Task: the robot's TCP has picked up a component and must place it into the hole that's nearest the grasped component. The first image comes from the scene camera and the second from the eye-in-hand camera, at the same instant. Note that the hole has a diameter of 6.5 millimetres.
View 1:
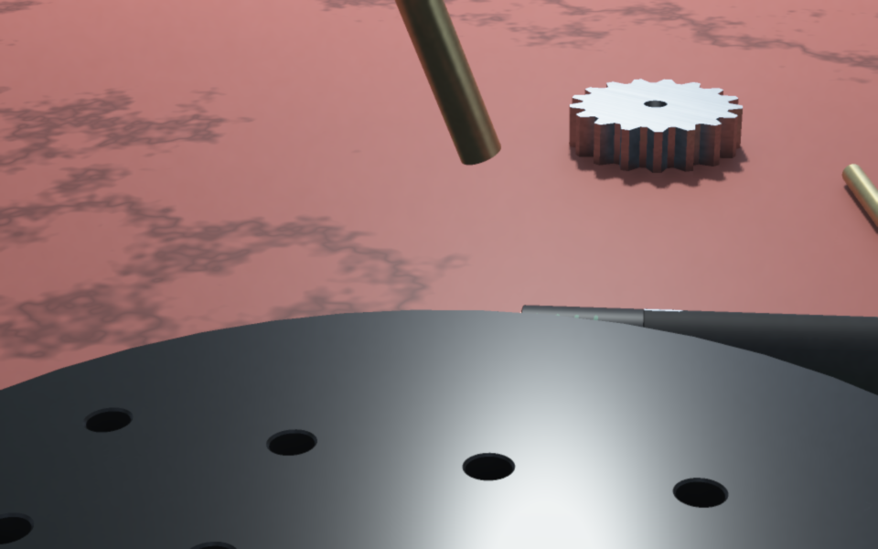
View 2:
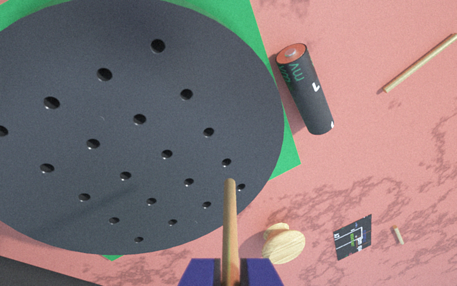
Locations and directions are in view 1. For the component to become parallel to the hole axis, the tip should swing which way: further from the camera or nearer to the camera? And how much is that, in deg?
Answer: Nearer, 5°

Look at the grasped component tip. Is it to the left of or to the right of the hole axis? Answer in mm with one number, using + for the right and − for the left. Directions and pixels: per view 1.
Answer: -0.4

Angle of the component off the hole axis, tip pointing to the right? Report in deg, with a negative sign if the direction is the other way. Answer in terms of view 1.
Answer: 19
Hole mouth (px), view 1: (488, 466)
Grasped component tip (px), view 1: (481, 153)
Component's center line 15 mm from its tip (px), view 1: (438, 47)
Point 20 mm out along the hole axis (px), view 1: (486, 336)
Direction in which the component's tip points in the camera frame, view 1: [0.36, 0.81, 0.46]
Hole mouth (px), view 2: (208, 132)
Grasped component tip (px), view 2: (229, 183)
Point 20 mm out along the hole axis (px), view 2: (216, 152)
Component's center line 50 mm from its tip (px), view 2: (230, 271)
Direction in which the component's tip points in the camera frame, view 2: [0.00, -0.41, 0.91]
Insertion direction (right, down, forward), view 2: [-0.28, -0.57, 0.77]
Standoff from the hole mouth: 45.5 mm
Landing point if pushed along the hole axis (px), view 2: (208, 131)
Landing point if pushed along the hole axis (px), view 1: (485, 465)

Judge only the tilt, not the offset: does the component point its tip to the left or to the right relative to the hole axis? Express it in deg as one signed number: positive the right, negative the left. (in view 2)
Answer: 12

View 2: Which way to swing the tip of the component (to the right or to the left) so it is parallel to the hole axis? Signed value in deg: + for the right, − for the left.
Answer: -12
